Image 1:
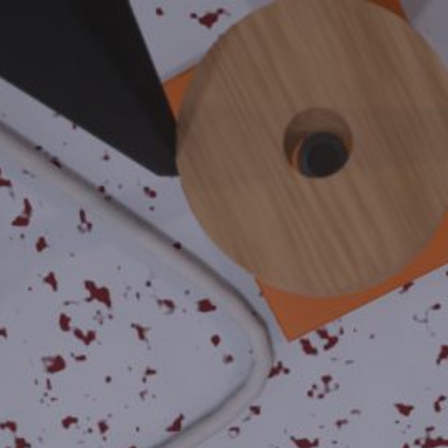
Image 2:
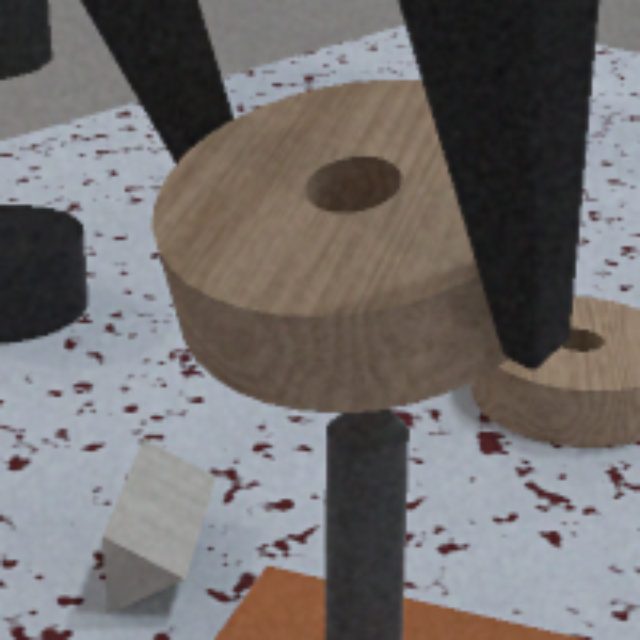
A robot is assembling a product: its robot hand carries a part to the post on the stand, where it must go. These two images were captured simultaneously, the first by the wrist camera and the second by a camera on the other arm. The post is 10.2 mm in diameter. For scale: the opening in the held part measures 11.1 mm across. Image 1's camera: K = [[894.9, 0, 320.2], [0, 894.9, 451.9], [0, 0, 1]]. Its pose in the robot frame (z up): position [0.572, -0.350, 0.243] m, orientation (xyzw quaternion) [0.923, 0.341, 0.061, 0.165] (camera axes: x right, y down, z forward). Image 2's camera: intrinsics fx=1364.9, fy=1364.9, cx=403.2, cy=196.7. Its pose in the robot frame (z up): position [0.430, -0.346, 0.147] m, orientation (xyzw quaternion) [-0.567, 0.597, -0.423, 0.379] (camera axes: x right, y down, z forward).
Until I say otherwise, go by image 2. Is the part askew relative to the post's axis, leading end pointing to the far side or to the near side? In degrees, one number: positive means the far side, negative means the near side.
+14

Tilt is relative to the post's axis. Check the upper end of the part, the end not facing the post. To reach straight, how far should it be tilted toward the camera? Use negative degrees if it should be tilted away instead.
-14°

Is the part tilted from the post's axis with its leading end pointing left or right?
right

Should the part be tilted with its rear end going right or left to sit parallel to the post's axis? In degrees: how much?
right, 9 degrees
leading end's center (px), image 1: (323, 164)
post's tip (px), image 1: (323, 160)
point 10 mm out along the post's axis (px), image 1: (323, 162)
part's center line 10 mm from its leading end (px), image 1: (319, 148)
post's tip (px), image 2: (367, 416)
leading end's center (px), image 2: (370, 277)
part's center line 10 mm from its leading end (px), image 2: (358, 209)
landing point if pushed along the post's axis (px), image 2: (367, 416)
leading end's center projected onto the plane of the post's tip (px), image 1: (323, 159)

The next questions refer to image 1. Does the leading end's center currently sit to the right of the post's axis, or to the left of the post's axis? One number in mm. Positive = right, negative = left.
0
